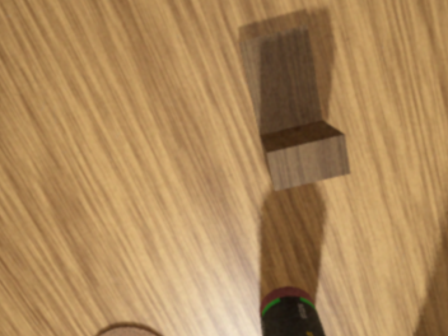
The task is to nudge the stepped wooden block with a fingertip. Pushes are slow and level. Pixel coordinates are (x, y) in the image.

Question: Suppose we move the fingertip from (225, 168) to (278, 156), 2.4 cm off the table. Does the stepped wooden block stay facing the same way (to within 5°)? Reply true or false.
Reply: false
